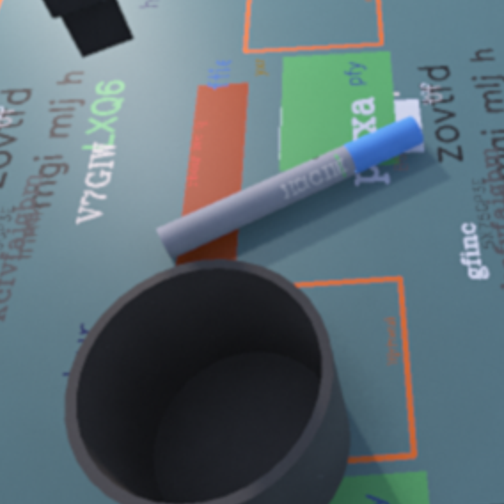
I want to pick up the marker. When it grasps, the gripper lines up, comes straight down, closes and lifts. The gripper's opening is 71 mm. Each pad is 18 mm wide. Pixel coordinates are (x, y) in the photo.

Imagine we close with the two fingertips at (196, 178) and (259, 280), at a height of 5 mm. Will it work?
Yes
